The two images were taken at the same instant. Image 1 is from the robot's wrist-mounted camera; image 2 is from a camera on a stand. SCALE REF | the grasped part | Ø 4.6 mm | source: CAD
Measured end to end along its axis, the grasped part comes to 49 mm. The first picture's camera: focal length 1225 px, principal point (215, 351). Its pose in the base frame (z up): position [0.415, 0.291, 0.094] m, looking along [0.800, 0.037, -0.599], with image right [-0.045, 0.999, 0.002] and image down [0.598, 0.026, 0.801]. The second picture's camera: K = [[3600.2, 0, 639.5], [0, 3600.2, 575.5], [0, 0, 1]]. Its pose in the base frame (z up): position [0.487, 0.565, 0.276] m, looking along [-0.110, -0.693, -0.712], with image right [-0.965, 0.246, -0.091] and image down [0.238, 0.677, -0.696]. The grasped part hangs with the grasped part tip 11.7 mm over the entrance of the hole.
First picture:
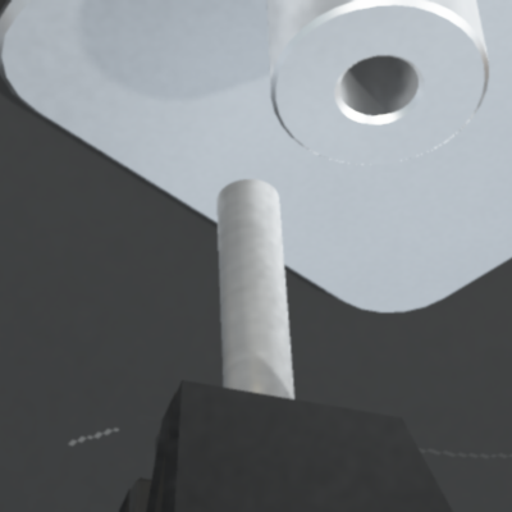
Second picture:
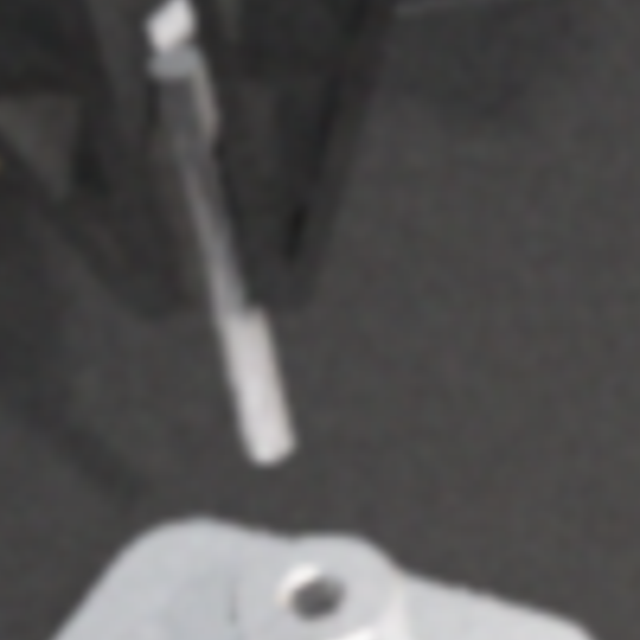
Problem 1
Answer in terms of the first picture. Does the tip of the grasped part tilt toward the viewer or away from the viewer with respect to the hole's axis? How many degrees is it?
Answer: Toward, 1 deg
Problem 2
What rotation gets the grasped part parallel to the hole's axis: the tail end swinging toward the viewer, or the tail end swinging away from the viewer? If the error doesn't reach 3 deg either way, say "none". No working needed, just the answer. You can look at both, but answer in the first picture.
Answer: none
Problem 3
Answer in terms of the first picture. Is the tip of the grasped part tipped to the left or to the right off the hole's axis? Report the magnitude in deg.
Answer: Left, 1 deg
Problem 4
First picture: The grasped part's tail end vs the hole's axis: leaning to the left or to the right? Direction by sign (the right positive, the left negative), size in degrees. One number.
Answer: 1
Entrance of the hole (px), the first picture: (379, 90)
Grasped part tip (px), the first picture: (247, 200)
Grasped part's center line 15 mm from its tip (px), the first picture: (257, 367)
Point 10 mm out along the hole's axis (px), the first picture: (390, 181)
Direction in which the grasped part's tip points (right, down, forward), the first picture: [-0.03, -0.81, 0.59]
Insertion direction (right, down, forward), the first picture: [0.00, -0.80, 0.60]
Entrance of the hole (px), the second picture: (314, 594)
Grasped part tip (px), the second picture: (269, 443)
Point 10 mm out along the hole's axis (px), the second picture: (298, 524)
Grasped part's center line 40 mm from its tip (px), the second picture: (194, 139)
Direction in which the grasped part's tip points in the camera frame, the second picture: [0.10, 0.68, 0.73]
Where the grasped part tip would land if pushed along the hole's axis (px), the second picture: (287, 526)
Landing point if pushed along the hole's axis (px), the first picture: (245, 93)
